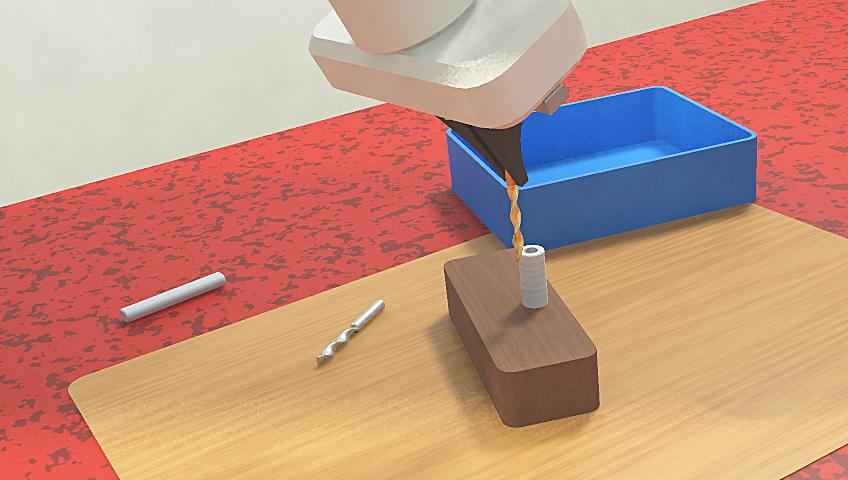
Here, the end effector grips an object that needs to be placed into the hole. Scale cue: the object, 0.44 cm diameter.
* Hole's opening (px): [531, 250]
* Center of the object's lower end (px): [519, 259]
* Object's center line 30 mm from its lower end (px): [512, 189]
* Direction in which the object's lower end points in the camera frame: [0.13, 0.91, 0.39]
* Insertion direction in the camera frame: [0.11, 0.91, 0.41]
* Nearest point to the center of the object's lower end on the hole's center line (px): [531, 249]
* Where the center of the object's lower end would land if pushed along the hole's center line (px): [519, 259]

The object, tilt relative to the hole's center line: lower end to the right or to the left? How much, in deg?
Right, 1 degree

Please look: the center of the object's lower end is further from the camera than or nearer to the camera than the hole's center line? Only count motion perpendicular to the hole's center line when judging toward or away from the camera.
Nearer

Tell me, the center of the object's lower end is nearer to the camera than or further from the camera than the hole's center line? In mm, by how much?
Nearer, 8.2 mm
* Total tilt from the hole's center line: 2 degrees
